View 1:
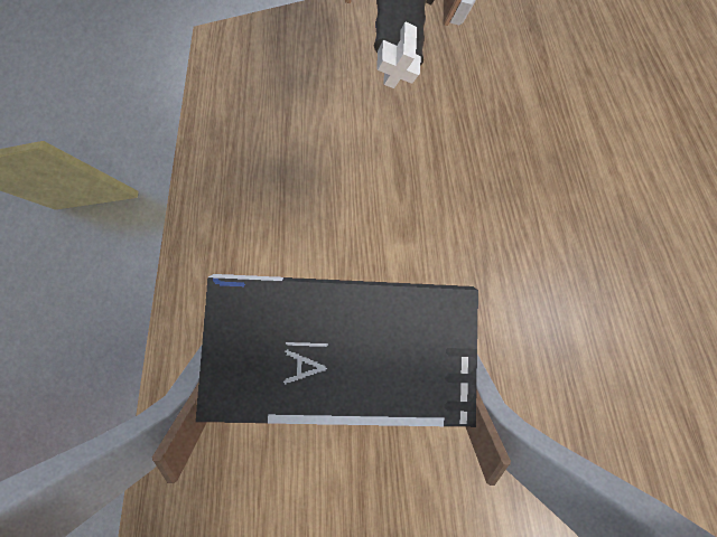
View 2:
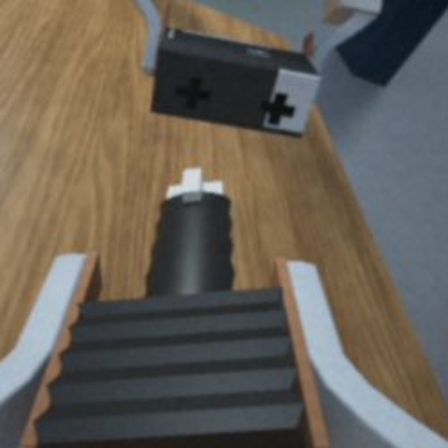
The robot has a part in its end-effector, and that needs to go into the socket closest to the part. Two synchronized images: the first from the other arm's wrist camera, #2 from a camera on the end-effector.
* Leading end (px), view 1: (398, 72)
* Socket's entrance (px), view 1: (399, 282)
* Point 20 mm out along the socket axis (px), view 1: (402, 212)
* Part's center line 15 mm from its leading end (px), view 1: (400, 23)
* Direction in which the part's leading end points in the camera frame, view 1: [-0.06, 1.00, -0.06]
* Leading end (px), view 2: (196, 190)
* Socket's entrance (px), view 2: (192, 94)
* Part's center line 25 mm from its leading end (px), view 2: (189, 274)
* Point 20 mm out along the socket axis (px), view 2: (190, 118)
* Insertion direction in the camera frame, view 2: [-0.01, -0.48, 0.88]
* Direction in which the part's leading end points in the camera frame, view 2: [0.00, -0.47, 0.88]
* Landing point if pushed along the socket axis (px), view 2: (201, 92)
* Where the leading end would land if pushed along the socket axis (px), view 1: (389, 282)
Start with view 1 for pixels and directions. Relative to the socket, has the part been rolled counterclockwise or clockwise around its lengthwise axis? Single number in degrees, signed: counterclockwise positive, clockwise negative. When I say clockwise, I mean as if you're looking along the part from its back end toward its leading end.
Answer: 18
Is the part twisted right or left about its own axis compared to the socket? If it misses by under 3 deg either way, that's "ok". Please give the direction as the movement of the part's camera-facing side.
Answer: Right
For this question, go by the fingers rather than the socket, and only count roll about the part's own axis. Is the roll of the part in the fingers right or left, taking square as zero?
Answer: Right
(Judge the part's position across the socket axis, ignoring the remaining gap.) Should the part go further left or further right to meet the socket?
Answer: right
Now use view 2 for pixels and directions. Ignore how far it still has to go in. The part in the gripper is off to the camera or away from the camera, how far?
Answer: To the camera, 1.2 mm.
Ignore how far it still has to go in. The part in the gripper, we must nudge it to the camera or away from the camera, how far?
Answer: Away from the camera, 1.2 mm.
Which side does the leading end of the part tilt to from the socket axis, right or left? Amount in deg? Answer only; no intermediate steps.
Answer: 1 deg right
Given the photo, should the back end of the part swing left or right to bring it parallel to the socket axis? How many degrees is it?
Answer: 1 deg right
